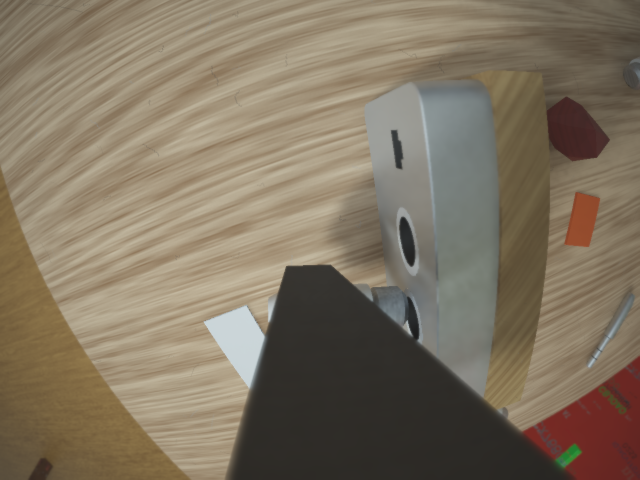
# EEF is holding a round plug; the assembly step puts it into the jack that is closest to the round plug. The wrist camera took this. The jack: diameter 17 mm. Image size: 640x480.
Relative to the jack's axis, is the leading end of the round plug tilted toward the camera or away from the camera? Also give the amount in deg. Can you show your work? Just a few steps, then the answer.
If it were straight, the round plug would be seen about 78° from end-on
It's seen about 69° from end-on
Its rear end leans 78 - 69 = 9° toward the camera, so its leading end points away from the camera
Answer: Away, 9°
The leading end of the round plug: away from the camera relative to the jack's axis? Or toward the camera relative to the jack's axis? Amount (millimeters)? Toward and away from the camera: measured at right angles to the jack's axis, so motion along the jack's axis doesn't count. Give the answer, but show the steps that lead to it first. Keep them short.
Leading end at (403, 307), jack at (412, 318)
Gap along the axis ≈ 2.2 mm
Pushed straight in, it lands at (408, 306)
Its miss has a component of 0.8 px away from the camera
Scale that way ≈ 0.62 px/mm
Offset = 0.8 / 0.62 = 1.3 mm
Answer: Away, 1.3 mm
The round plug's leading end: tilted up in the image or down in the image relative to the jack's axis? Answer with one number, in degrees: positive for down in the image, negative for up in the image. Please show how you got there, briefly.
Leading end at (403, 307)
30 mm back along its center line: (322, 313)
If it were straight, that would be at (323, 323)
The difference has a component of 10.0 px up in the image
At about 2.76 px/mm, that's 10.0 / 2.76 = 3.6 mm
Its rear end leans asin(3.6 / 30) = 7° that way, so its leading end points down in the image
Answer: +7
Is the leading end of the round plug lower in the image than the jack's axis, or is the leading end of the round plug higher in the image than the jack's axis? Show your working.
Leading end at (403, 307), jack at (412, 318)
Gap along the axis ≈ 2.2 mm
Pushed straight in, it lands at (408, 306)
Its miss has a component of 12.9 px up in the image
Scale that way ≈ 2.68 px/mm
Offset = 12.9 / 2.68 = 4.8 mm
Answer: Higher
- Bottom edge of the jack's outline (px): (416, 341)
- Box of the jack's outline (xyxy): [405, 296, 419, 341]
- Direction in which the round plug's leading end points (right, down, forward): [0.99, -0.03, 0.12]
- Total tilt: 11°
